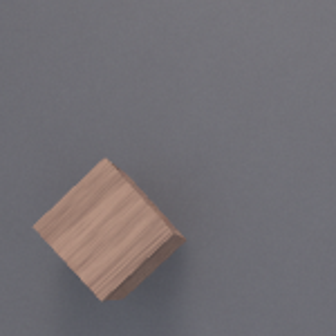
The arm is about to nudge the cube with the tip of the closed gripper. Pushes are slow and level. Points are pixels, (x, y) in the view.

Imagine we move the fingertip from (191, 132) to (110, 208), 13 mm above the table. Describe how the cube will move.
It slides, and turns counterclockwise by about 25° (seen from above).
